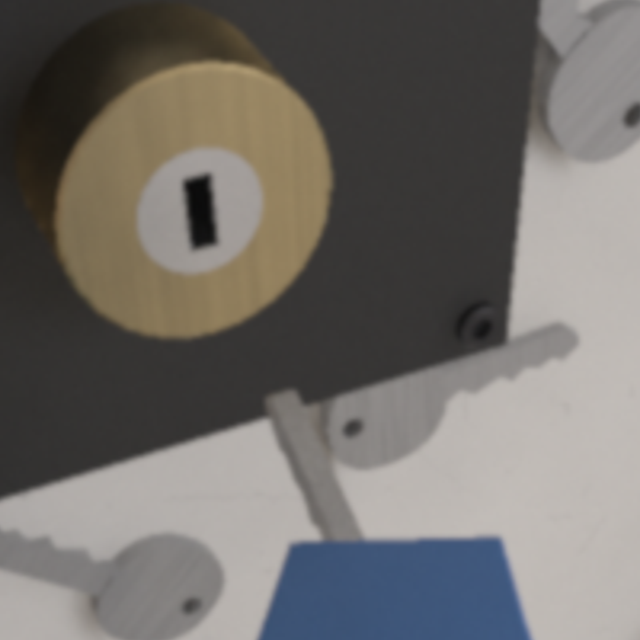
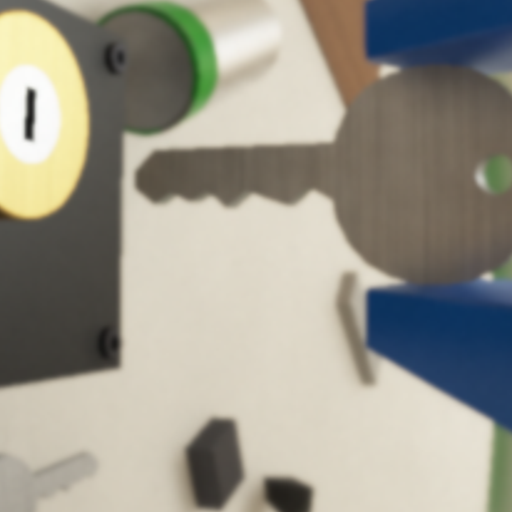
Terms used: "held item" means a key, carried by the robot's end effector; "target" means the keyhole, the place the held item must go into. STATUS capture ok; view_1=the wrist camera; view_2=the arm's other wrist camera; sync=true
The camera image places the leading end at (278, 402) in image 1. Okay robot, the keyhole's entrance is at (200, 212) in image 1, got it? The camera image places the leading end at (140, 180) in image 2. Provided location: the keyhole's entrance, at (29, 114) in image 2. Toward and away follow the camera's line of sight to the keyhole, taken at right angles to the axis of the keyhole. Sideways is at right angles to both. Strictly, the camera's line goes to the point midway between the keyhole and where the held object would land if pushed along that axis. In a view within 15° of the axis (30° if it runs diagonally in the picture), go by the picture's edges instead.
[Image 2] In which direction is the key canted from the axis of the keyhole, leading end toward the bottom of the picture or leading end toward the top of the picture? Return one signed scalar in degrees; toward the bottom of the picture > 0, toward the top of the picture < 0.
-1
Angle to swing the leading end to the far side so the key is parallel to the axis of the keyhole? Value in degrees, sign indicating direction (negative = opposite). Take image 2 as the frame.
-7
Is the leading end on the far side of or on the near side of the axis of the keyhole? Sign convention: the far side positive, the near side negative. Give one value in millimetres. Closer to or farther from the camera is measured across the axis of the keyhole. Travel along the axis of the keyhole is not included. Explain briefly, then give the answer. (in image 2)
Image 2: leading end at (140, 180), keyhole at (29, 114)
Image 1: leading end at (278, 402), keyhole at (200, 212)
Let g be the gap along the axis, d the offset away from image 2's camera, and s the offset downward in image 2
s ≈ 9.9 mm
In image 2 it looks 12.9 mm out along the axis: 0.79 g + 0.61 d - 0.03 s = 12.9
In image 1 it looks -4.9 mm across the axis (right is positive): 0.96 d - 0.27 s = -4.9
Solving: g = 18.5 mm, d = -2.3 mm
Answer: -2.3
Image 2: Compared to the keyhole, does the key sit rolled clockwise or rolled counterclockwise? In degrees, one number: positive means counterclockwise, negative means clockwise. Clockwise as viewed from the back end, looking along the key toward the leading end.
5
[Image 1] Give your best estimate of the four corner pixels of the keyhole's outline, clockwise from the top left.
(181, 179), (211, 171), (218, 244), (190, 251)
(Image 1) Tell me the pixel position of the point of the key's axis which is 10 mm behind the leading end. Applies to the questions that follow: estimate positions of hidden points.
(309, 470)
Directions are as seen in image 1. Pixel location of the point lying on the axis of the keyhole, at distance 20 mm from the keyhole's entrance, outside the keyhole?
(281, 322)
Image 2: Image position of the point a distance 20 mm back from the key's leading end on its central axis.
(282, 177)
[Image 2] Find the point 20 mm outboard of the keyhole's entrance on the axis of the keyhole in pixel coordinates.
(153, 100)
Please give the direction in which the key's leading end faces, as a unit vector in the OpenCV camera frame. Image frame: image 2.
[-0.88, 0.00, 0.47]
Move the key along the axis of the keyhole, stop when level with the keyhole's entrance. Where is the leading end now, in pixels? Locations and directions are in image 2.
(25, 186)
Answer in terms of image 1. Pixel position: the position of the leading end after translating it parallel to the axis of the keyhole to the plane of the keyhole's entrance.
(207, 300)
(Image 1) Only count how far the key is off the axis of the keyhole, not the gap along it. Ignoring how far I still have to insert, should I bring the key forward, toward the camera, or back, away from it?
I should bring it forward.
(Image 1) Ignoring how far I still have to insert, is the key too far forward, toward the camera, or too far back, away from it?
It's too far back.
